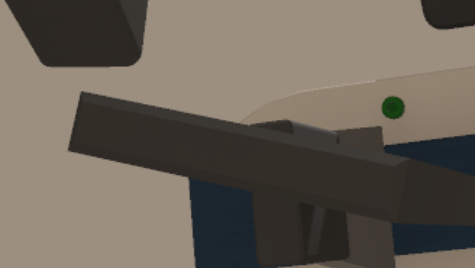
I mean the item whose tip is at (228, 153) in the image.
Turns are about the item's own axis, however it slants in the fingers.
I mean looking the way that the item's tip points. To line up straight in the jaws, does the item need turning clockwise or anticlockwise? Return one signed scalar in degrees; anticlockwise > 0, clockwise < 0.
-17.9
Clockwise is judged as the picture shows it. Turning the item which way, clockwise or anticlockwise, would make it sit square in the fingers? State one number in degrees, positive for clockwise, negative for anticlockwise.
-17.9
